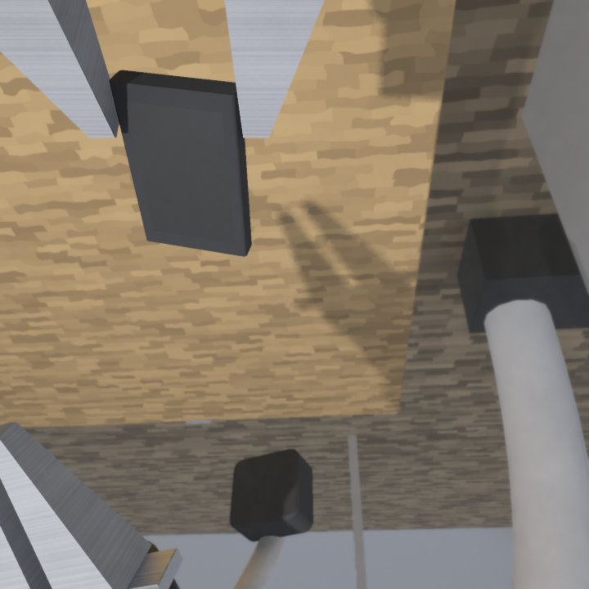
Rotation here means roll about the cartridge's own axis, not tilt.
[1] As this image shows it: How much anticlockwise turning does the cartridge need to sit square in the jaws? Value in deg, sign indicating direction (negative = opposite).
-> +13.6
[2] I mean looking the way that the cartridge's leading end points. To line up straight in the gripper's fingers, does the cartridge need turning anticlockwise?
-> yes
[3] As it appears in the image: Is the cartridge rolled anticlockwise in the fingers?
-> no
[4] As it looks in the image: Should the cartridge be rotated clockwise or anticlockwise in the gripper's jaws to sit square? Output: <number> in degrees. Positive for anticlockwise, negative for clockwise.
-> +13.6
